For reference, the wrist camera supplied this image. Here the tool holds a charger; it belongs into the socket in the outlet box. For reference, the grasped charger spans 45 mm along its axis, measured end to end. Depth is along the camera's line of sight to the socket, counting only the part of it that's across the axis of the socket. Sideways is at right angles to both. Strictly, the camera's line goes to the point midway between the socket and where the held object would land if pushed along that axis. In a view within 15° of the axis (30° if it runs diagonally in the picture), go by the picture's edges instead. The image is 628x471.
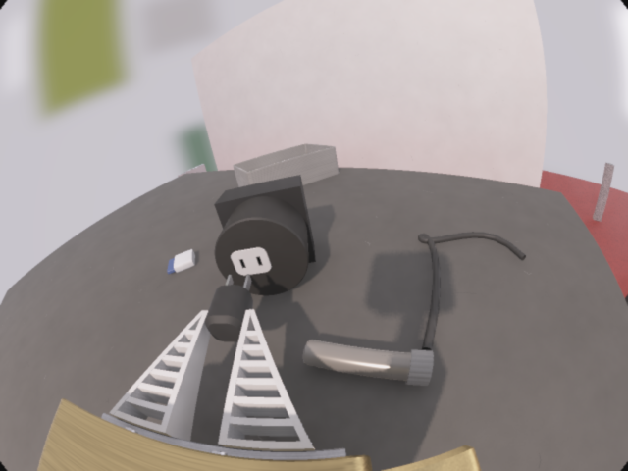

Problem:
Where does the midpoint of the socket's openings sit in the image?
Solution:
[250, 262]
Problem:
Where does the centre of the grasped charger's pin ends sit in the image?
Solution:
[240, 277]
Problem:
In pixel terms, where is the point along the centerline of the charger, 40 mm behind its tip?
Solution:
[227, 325]
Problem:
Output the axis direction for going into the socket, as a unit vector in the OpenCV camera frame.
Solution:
[-0.05, -0.50, 0.87]
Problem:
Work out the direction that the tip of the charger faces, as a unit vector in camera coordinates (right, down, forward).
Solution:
[-0.06, -0.50, 0.87]
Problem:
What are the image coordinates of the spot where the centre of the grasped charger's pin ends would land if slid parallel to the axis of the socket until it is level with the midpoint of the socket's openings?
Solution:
[245, 261]
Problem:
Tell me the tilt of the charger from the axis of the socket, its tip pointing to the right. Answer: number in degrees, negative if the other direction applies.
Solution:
0
